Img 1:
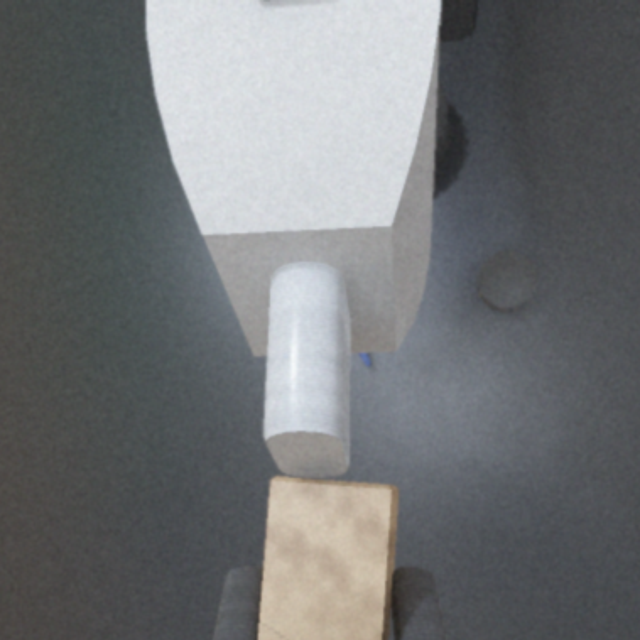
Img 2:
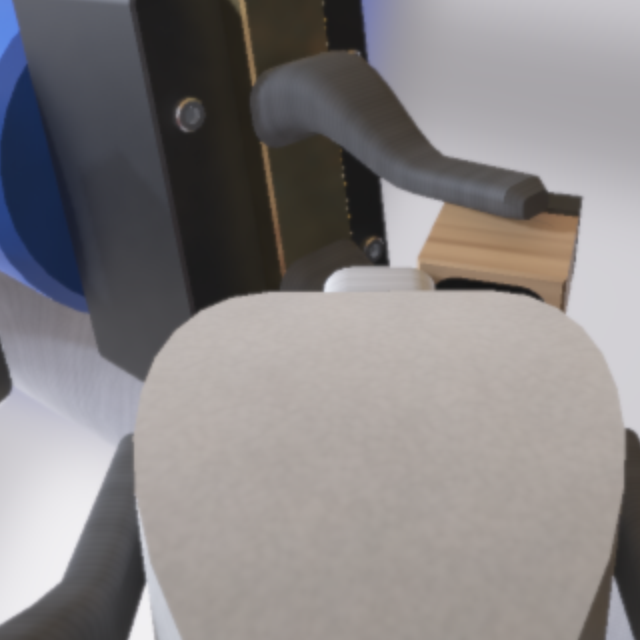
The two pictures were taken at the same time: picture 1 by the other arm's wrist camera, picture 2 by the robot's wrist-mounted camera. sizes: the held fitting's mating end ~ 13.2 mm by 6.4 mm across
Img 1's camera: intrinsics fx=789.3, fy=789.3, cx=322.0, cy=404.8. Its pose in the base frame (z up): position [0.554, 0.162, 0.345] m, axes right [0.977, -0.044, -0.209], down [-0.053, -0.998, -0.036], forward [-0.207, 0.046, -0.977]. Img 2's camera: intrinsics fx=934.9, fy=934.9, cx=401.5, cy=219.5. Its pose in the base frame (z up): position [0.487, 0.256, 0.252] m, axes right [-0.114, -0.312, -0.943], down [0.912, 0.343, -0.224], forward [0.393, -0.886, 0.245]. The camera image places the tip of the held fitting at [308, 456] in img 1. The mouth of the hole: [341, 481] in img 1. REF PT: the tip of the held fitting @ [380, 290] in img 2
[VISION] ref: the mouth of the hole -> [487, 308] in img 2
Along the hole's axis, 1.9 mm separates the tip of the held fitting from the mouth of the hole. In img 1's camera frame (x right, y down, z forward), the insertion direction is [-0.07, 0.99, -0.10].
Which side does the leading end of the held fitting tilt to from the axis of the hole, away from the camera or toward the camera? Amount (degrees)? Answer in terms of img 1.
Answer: toward, 16 degrees
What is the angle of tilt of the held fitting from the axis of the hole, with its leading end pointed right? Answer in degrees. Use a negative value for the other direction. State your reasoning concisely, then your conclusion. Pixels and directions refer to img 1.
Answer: Leading end at [308, 456]
30 mm back along its center line: [315, 166]
If it were straight, that would be at [334, 116]
The difference has a component of 18.4 px left
At about 10.71 px/mm, that's 18.4 / 10.71 = 1.7 mm
Its back end leans asin(1.7 / 30) = 3° that way, so its leading end points right
Final answer: 3
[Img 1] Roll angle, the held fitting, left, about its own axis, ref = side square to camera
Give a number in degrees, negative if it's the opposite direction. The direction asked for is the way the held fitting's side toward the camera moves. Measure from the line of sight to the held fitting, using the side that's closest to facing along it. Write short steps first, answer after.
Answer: Across its leading end, its midline runs from [273, 457] to [344, 455]
Square to the camera, that would run from [272, 455] to [344, 457]
So it's rolled about 7° left
Final answer: 7
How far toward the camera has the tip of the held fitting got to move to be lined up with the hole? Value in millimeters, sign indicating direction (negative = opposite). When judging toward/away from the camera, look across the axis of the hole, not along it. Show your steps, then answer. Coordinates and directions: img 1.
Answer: Img 1: leading end at [308, 456], hole at [341, 481]
Img 2: leading end at [380, 290], hole at [487, 308]
Let g be the gap along the axis, d the offset away from img 1's camera, and s the offset to the right in img 1
s ≈ -3.2 mm
In img 1 it looks 1.9 mm out along the axis: 1.0 g = 1.9
In img 2 it looks -12.8 mm across the axis (right is positive): 0.94 d + 0.33 s = -12.8
Solving: g = 1.9 mm, d = -12.5 mm
Final answer: -12.5
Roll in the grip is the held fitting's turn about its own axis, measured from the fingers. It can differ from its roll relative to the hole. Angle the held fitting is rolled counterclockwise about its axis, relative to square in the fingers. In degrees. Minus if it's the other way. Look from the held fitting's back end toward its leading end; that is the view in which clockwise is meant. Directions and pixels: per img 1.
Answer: 0
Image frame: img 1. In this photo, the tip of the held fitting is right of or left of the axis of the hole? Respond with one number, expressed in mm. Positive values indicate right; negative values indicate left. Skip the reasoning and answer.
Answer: -3.2
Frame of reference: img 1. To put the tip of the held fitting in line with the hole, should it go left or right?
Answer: right
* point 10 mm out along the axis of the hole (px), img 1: [348, 382]
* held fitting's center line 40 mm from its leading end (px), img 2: [381, 518]
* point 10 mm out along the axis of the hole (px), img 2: [472, 357]
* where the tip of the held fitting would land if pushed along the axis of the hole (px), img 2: [384, 282]
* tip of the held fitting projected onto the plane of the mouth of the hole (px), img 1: [307, 478]
